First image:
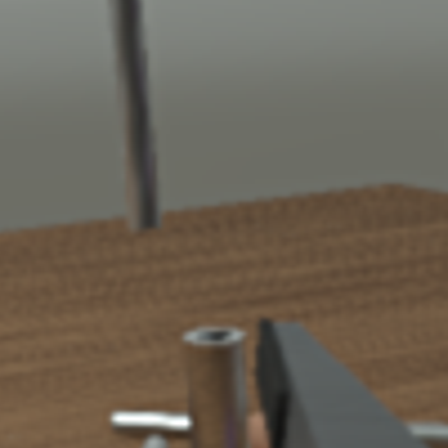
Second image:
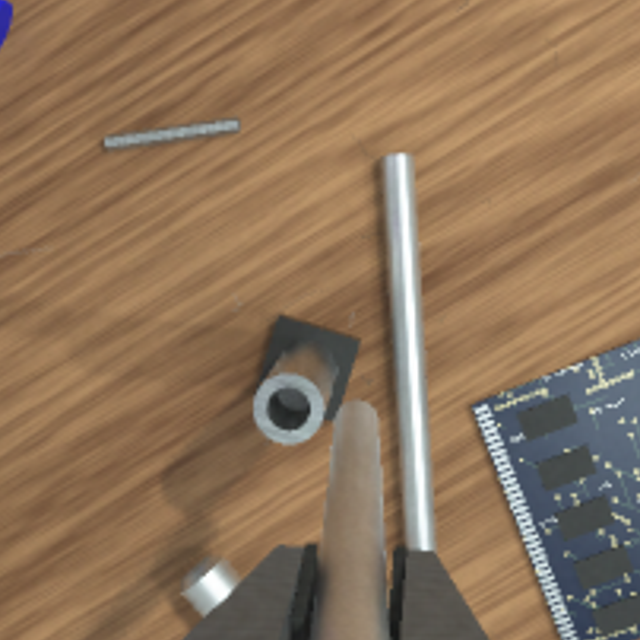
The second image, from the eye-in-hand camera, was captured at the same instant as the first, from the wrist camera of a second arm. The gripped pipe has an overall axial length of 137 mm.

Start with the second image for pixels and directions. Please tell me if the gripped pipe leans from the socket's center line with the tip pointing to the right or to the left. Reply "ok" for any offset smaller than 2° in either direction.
ok
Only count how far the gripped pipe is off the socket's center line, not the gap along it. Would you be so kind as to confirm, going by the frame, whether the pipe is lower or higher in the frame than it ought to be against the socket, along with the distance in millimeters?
Higher, 3 mm
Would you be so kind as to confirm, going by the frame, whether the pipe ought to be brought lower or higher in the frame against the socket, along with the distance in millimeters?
Lower, 3 mm
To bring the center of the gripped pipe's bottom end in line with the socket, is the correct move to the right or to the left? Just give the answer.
Left
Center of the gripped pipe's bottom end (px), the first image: (145, 227)
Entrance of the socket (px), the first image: (214, 335)
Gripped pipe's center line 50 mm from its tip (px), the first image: (127, 23)
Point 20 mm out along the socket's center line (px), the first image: (209, 257)
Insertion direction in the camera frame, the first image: [0.07, 0.98, 0.16]
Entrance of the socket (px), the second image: (288, 409)
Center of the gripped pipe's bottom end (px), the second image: (356, 421)
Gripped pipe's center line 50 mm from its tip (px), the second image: (354, 481)
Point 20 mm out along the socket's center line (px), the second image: (280, 426)
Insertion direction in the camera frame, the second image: [0.02, -0.21, 0.98]
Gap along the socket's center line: 28 mm
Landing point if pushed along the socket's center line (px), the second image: (361, 396)
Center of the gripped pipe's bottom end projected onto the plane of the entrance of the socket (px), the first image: (152, 339)
